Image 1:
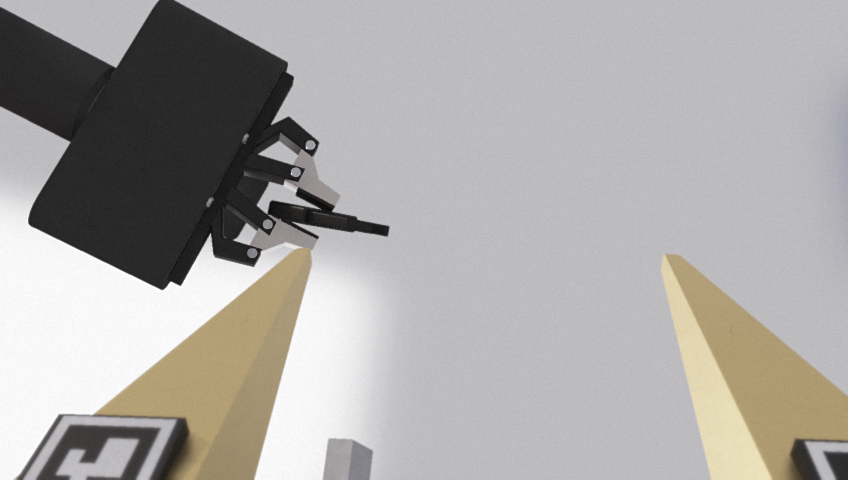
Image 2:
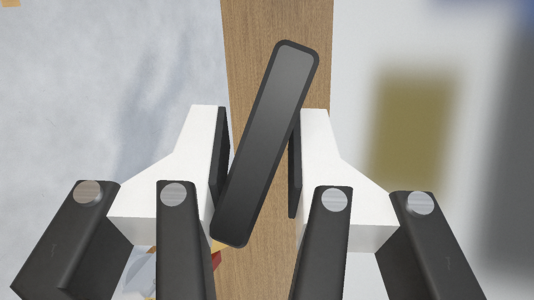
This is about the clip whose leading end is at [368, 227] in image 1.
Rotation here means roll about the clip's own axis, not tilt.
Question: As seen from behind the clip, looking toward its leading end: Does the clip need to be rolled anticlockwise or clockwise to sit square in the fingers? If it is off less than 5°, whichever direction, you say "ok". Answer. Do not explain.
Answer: anticlockwise

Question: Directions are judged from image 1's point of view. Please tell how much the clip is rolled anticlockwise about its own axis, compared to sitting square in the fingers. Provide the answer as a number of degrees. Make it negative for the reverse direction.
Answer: 19

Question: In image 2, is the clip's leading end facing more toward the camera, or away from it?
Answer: away

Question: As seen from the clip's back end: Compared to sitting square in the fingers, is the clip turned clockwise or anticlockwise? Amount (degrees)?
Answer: clockwise, 19°

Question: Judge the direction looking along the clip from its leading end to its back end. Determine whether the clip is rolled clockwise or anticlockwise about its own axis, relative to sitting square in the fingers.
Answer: anticlockwise
